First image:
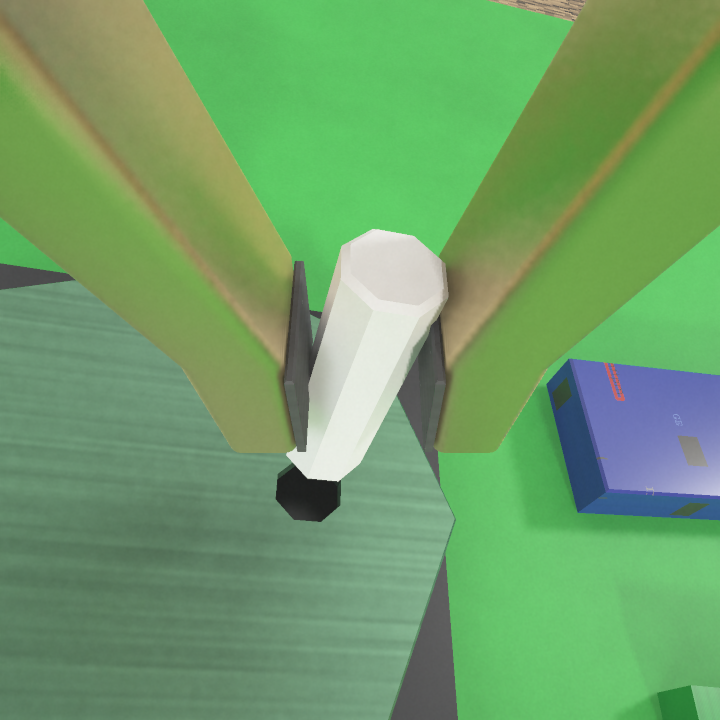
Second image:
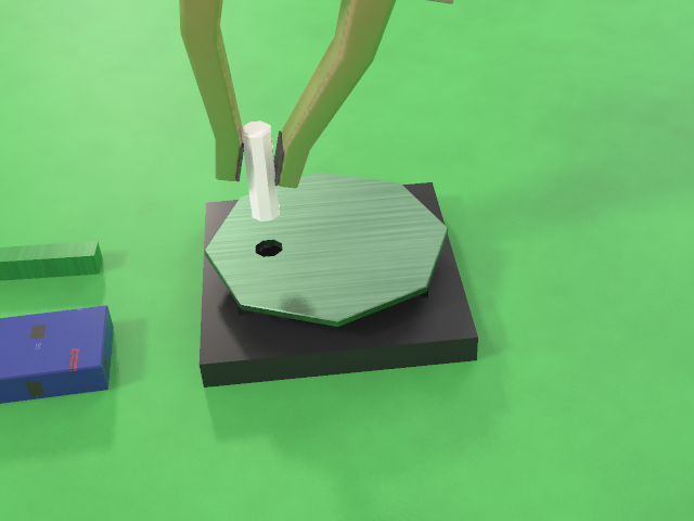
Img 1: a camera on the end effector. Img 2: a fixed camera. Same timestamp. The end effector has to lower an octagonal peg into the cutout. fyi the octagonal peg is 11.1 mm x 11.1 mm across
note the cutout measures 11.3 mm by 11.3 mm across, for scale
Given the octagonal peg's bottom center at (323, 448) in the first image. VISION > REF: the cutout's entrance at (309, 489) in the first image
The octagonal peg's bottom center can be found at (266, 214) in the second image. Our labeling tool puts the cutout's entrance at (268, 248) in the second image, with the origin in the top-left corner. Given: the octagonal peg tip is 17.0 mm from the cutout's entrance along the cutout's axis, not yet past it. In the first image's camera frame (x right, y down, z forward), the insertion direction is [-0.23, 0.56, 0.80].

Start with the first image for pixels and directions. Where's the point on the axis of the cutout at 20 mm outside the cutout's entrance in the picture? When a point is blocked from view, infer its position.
(331, 436)
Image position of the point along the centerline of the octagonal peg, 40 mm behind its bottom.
(395, 269)
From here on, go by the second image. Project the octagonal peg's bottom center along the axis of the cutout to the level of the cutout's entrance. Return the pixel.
(270, 247)
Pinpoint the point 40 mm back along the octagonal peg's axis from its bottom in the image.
(255, 129)
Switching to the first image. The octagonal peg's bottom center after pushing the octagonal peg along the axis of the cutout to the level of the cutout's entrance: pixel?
(305, 491)
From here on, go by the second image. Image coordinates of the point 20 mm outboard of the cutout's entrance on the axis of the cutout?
(263, 209)
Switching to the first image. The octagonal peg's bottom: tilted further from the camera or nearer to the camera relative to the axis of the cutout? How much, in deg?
0°
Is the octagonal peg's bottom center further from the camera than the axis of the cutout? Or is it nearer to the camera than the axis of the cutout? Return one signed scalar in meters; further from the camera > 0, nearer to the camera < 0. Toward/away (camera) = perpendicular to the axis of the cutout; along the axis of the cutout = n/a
-0.0006
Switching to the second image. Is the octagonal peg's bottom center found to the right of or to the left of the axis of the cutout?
right
